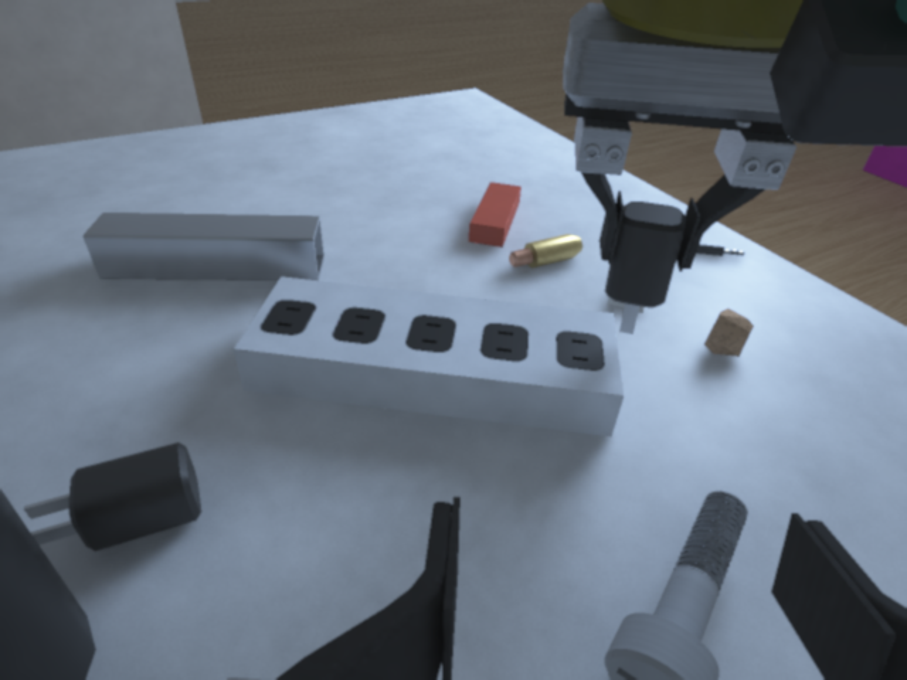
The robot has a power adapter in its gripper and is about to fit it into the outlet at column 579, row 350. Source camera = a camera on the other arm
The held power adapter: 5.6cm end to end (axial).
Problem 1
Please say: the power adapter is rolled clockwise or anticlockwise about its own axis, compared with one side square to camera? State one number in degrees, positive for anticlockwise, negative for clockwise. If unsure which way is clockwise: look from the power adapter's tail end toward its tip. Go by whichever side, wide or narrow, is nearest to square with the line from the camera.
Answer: 1
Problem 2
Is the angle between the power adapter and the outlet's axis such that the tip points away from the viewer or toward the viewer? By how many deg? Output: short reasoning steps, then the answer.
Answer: If it were straight, the power adapter would be seen about 55° from end-on
It's seen about 59° from end-on
Its tail end leans 59 - 55 = 4° away from the viewer, so its tip points toward the viewer
=> toward, 4°
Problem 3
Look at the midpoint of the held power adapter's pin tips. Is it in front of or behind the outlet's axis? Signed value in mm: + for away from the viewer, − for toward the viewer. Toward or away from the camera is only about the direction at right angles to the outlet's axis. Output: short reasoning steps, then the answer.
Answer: Tip at (627, 325), outlet at (579, 350)
Gap along the axis ≈ 9.9 mm
Pushed straight in, it lands at (622, 342)
Its miss has a component of 18.0 px away from the viewer
Scale that way ≈ 1.29 px/mm
Offset = 18.0 / 1.29 = 14.0 mm
=> 14.0
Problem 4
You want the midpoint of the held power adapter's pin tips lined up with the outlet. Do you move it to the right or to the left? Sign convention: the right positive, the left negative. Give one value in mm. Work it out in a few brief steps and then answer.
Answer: Tip at (627, 325), outlet at (579, 350)
Gap along the axis ≈ 9.9 mm
Pushed straight in, it lands at (622, 342)
Its miss has a component of 39.7 px to the right
Scale that way ≈ 2.17 px/mm
Offset = 39.7 / 2.17 = 18.3 mm
=> -18.3
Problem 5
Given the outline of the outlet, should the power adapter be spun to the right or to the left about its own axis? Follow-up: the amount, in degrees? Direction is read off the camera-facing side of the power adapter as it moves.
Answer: right, 12°
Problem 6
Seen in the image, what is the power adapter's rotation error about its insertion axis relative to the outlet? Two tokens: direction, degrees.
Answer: clockwise 12
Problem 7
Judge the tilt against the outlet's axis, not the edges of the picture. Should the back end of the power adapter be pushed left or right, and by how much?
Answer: Right, 2°
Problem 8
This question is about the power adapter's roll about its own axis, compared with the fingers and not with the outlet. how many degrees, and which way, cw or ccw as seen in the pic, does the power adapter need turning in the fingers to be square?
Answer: 12° ccw
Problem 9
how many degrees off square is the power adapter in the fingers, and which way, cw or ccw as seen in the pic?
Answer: 12° cw
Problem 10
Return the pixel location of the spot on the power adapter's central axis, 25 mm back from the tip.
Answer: (638, 279)
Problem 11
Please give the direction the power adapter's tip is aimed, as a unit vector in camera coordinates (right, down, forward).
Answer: [-0.02, 0.82, 0.57]
